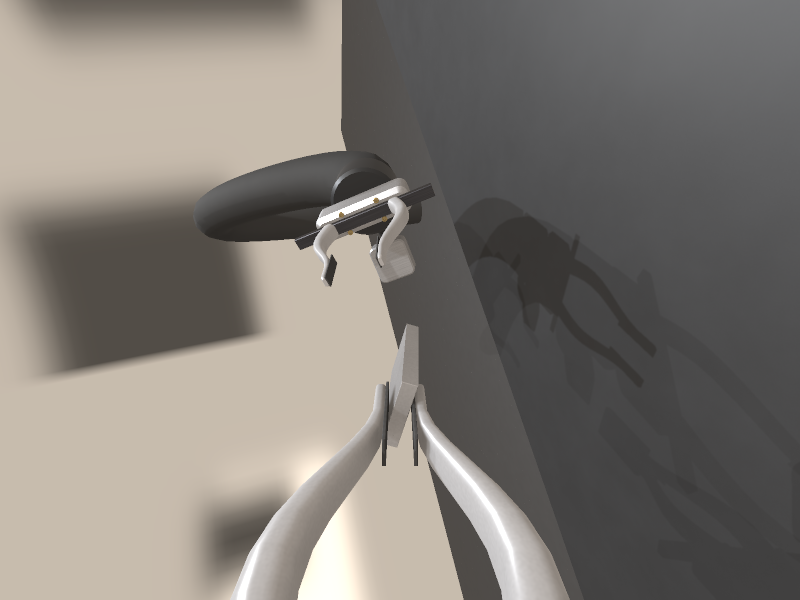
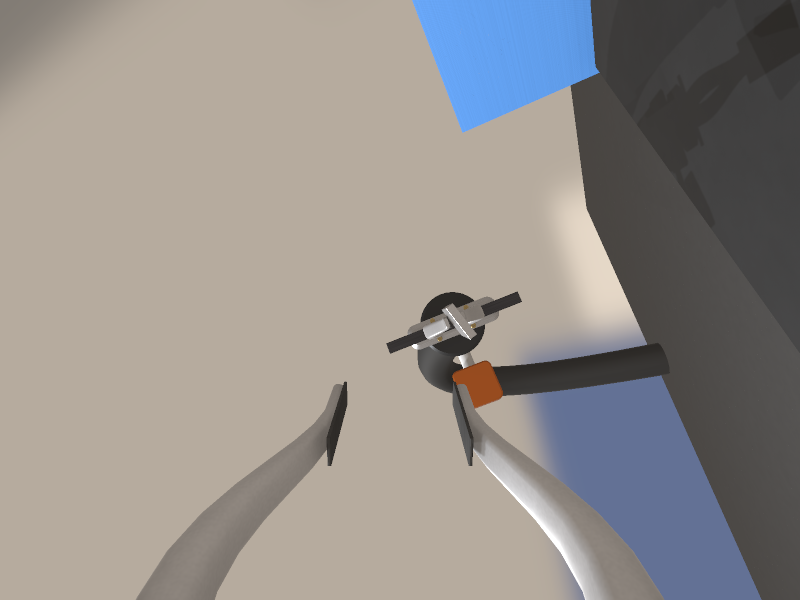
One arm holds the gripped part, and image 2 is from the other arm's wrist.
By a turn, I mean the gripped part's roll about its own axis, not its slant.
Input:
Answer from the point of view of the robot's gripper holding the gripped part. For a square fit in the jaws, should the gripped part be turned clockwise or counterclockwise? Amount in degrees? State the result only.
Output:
counterclockwise, 16°

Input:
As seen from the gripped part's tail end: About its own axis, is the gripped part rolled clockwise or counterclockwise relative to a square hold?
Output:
clockwise

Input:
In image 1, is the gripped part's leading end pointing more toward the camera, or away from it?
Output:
away

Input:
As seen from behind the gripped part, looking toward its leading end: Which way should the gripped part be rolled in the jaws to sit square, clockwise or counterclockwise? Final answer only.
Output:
counterclockwise
